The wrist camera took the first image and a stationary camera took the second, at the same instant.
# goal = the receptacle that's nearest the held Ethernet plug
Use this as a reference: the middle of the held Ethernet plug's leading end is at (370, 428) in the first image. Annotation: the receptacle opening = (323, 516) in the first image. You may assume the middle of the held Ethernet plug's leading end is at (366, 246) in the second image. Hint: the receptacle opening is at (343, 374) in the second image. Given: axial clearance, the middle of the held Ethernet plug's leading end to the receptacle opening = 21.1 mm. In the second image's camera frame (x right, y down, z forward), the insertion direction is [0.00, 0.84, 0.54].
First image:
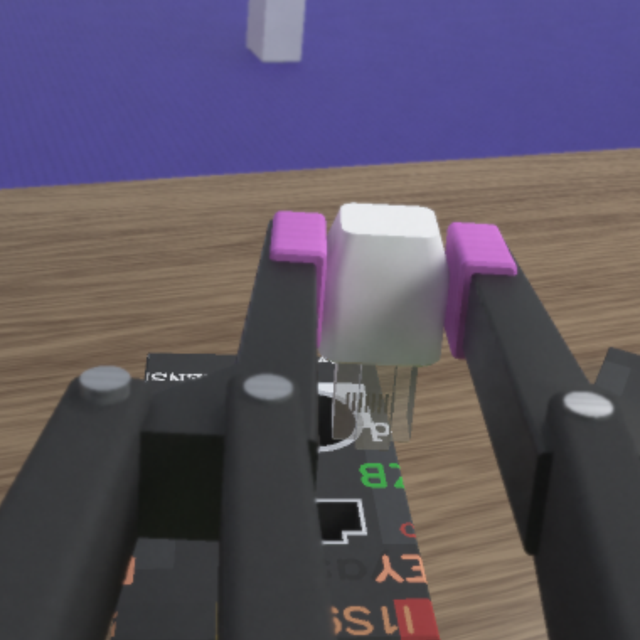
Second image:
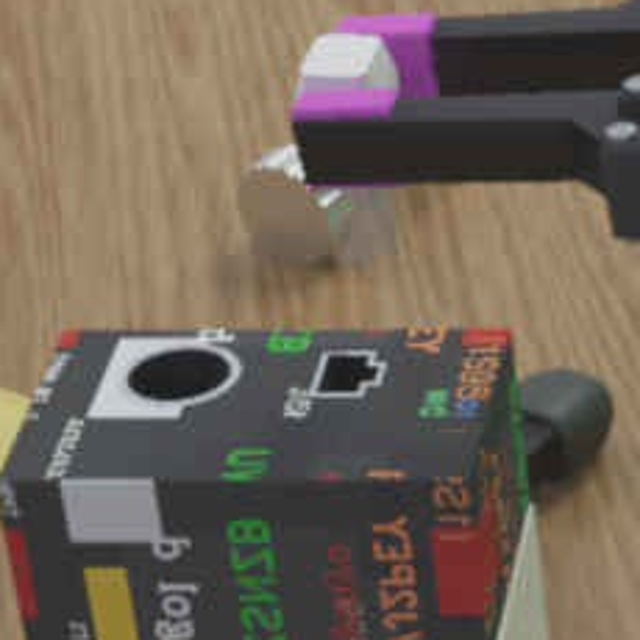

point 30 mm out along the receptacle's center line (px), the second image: (321, 212)
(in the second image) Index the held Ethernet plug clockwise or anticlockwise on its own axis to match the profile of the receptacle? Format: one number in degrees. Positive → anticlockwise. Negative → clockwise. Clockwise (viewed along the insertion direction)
4
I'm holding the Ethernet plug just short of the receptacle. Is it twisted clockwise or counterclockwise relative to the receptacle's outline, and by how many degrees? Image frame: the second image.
Clockwise, 4 degrees.
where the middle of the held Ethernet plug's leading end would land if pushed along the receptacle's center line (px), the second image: (381, 358)
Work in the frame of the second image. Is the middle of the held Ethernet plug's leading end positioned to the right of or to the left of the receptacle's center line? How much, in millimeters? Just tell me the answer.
6.4 mm right
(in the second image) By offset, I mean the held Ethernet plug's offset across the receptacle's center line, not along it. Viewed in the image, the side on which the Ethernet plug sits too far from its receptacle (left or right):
Right
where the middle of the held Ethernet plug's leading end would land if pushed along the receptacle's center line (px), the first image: (357, 539)
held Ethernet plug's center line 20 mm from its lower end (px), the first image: (380, 311)
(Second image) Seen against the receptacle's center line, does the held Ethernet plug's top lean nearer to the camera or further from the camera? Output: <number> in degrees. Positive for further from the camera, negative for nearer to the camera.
-1
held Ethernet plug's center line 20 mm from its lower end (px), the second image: (352, 137)
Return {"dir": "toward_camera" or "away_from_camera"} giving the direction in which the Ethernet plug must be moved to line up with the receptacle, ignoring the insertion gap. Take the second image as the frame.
{"dir": "toward_camera"}
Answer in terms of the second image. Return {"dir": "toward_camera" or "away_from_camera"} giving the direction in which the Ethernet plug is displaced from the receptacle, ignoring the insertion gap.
{"dir": "away_from_camera"}
